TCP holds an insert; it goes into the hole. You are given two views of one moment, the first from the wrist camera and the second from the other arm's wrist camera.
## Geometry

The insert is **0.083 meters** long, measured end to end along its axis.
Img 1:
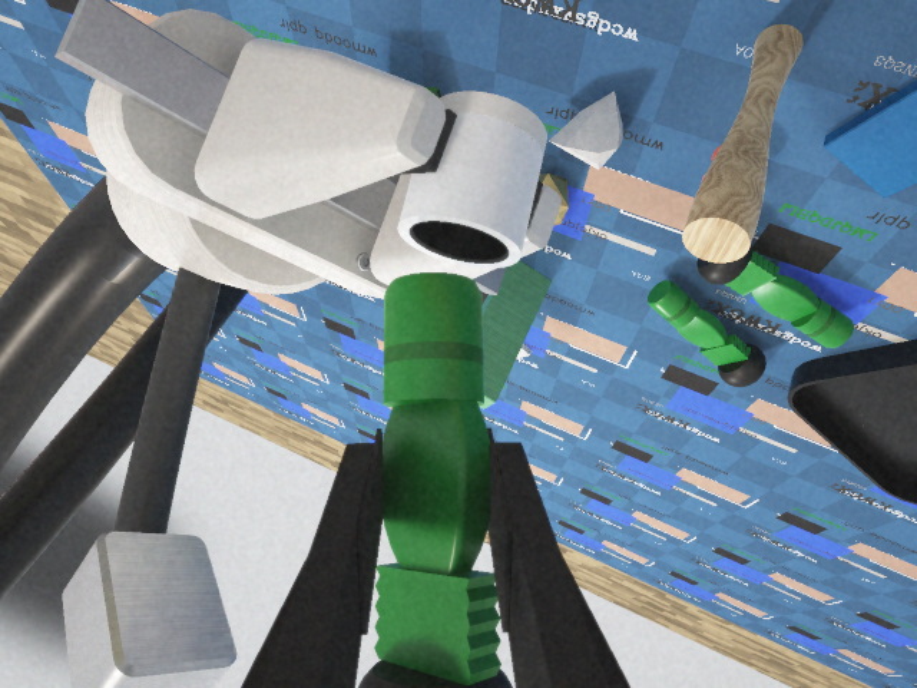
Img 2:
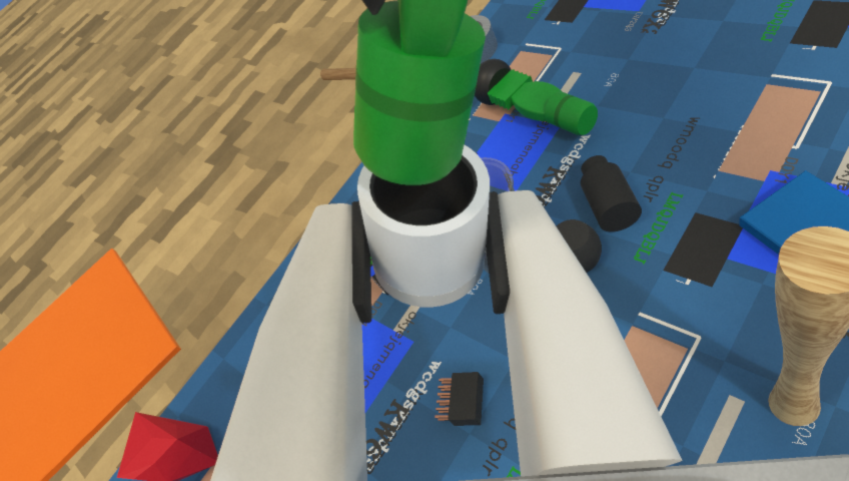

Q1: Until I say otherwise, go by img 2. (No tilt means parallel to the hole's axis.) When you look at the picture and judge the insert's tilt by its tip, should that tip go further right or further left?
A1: The tip should go further right.

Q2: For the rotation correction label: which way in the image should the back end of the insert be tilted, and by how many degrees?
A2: Left, 10°

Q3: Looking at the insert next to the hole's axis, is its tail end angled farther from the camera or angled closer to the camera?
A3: Farther

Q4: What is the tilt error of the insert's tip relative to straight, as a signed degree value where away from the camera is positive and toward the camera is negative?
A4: -10°

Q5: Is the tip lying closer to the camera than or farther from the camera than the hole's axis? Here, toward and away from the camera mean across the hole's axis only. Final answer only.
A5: Closer

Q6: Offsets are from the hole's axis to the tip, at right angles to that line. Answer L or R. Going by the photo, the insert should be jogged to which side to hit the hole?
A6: R
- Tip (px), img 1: (433, 285)
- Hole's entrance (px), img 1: (458, 243)
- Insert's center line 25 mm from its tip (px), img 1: (433, 416)
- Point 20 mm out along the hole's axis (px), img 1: (435, 341)
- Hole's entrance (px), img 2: (423, 182)
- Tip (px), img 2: (407, 154)
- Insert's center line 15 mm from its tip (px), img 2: (416, 75)
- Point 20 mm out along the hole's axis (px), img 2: (417, 100)
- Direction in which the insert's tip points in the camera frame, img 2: [-0.12, 0.71, 0.70]
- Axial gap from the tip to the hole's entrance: 10 mm
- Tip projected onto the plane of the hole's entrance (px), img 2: (410, 190)
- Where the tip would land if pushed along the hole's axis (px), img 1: (444, 239)

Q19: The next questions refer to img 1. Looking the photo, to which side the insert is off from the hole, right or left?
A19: Left

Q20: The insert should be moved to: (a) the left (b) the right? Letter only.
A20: b
